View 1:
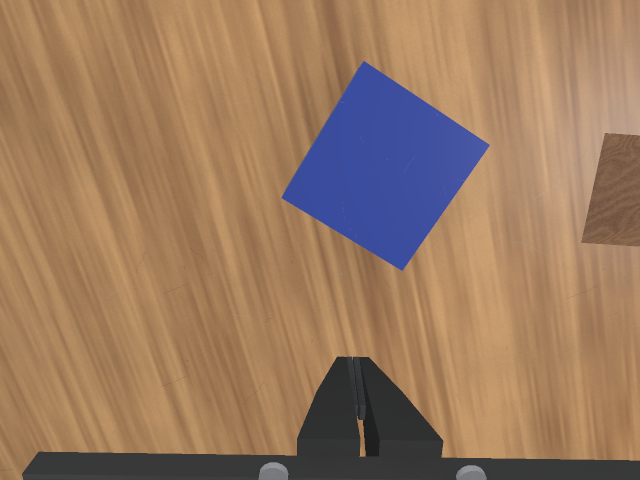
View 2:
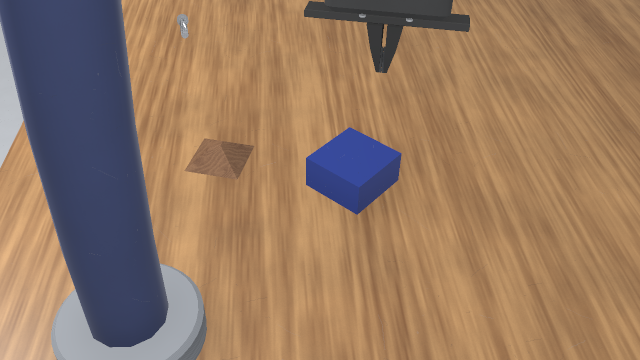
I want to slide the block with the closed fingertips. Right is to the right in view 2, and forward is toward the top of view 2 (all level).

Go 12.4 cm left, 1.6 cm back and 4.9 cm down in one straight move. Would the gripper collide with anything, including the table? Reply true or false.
false
